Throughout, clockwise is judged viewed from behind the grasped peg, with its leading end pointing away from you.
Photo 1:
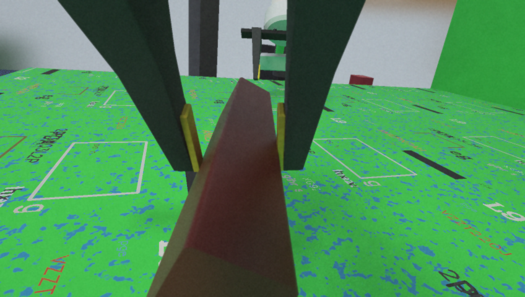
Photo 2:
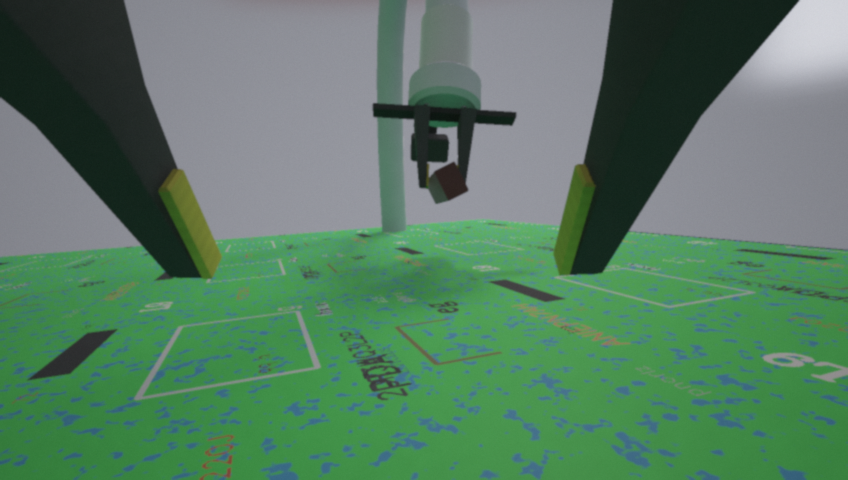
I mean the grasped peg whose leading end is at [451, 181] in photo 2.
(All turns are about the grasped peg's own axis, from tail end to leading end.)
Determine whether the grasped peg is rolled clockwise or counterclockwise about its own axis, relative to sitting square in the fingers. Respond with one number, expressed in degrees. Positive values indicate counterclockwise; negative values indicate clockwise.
-30.0
